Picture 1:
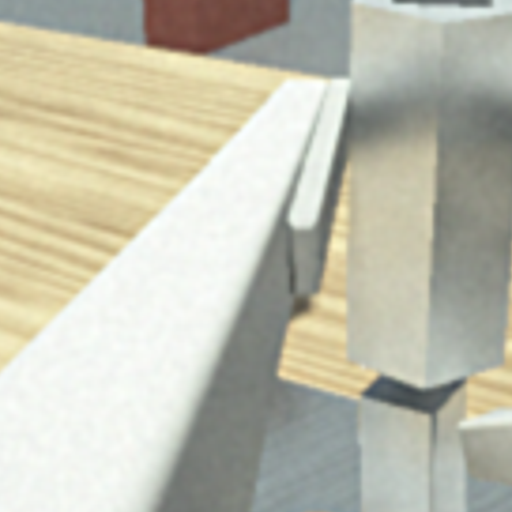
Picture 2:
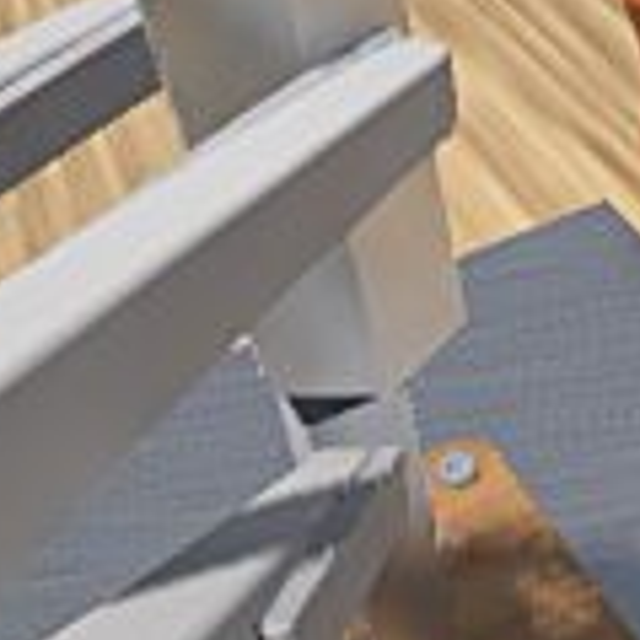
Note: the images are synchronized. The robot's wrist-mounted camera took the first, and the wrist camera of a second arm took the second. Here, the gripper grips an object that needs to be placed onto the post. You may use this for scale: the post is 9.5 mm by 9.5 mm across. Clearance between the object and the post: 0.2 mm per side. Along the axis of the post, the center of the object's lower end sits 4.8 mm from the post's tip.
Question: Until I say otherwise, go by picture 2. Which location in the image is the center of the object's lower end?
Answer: (352,322)
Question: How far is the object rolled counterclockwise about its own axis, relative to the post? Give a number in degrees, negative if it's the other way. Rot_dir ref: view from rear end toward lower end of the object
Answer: 25
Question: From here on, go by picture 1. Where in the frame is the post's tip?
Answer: (414,386)
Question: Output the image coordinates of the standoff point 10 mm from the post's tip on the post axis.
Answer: (414,308)
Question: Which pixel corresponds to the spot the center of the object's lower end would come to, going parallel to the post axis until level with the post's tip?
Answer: (424,376)
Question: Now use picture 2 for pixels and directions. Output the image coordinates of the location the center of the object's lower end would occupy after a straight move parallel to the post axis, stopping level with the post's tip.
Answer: (362,364)
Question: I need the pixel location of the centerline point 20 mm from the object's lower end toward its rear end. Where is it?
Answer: (301,134)
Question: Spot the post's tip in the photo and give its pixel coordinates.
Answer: (335,375)
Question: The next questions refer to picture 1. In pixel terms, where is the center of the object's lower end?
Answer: (425,340)
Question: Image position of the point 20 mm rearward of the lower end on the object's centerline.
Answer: (433,181)
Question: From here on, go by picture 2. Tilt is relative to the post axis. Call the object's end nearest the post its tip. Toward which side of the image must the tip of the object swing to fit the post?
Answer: Left
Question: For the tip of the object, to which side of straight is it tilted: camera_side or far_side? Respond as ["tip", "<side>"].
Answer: ["tip", "far_side"]
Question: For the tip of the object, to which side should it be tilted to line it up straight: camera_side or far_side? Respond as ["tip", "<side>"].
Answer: ["tip", "camera_side"]
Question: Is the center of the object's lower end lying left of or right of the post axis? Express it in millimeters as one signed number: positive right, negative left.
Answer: 2
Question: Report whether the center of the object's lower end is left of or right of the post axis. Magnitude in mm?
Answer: 2 mm right
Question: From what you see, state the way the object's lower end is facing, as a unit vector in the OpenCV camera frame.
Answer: [0.05, 0.65, 0.76]
